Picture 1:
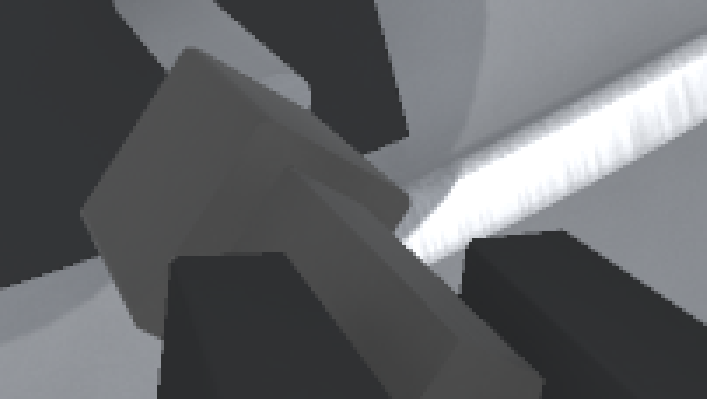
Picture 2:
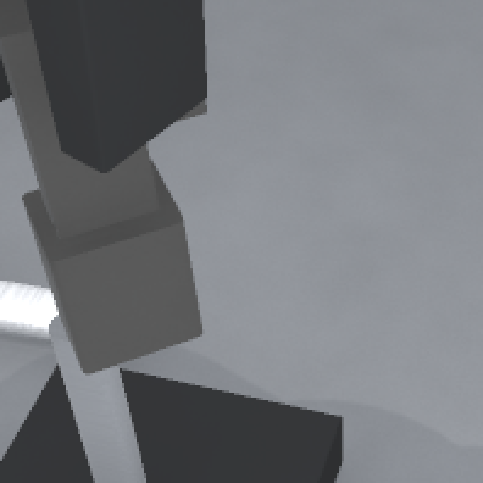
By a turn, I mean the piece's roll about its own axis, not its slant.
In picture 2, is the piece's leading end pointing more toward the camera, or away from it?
Away

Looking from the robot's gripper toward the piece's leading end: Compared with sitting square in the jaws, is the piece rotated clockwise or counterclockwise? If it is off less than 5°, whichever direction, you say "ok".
Clockwise

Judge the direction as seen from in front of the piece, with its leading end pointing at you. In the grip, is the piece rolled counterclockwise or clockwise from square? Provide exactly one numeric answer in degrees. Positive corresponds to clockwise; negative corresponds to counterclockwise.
-29

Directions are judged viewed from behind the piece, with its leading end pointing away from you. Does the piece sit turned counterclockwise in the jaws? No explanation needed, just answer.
No
